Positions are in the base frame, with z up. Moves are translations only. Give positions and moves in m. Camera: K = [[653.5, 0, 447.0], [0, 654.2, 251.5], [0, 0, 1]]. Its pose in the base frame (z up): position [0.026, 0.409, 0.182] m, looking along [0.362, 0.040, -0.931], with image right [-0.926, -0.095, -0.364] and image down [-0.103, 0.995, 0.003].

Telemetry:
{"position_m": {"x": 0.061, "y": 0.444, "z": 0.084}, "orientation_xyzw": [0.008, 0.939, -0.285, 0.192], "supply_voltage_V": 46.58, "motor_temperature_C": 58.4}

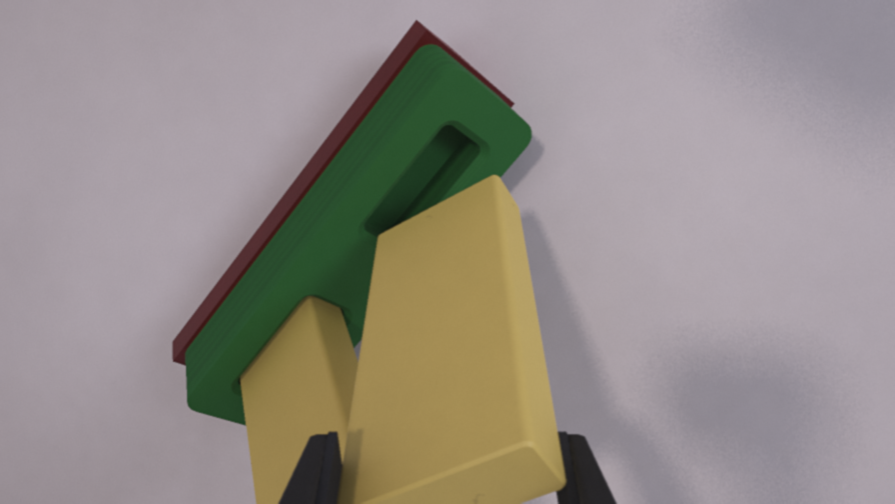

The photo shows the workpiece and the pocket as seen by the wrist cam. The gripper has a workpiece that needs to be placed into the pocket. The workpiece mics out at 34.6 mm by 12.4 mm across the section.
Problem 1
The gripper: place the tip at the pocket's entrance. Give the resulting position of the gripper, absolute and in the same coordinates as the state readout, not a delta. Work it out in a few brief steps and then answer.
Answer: Now at {"x": 0.061, "y": 0.444, "z": 0.084}
Move by {"x": 0.010, "y": -0.008, "z": -0.006}
x: 0.061 + 0.010 = 0.071
y: 0.444 - 0.008 = 0.436
z: 0.084 - 0.006 = 0.078
=> {"x": 0.071, "y": 0.436, "z": 0.078}
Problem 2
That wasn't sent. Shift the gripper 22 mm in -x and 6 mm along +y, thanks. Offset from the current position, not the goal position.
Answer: {"x": -0.022, "y": 0.006, "z": 0.000}
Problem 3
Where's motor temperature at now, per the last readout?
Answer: 58.4 C
